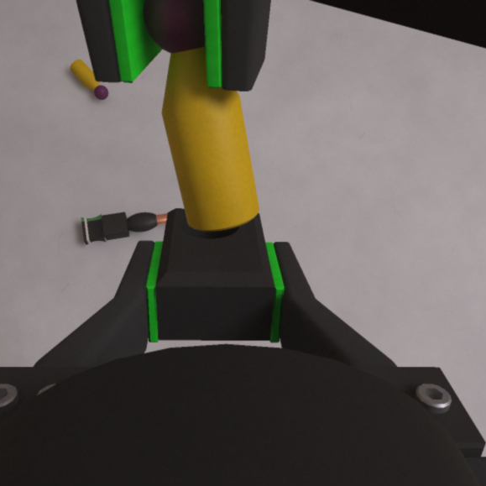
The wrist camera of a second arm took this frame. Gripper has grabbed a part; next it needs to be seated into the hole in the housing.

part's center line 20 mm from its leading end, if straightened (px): (226, 111)
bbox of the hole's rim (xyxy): [180, 212, 239, 238]
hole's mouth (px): (209, 224)
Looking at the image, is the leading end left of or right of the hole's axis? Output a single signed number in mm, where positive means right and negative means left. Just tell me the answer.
3.0
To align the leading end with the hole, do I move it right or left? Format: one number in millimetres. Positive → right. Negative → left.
-3.0
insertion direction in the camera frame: [-0.02, 0.87, 0.49]
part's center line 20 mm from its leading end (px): (201, 111)
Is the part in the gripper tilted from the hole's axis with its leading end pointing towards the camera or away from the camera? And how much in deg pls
5 deg towards
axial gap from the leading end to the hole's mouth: 18.0 mm
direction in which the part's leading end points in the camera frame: [0.19, 0.90, 0.40]
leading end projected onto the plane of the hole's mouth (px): (221, 296)
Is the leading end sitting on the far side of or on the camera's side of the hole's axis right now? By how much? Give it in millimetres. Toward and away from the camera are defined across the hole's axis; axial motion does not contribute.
33.2 mm to the camera's side
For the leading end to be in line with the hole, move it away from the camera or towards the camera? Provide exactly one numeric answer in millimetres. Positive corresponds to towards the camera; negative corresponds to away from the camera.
-33.2
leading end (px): (223, 217)
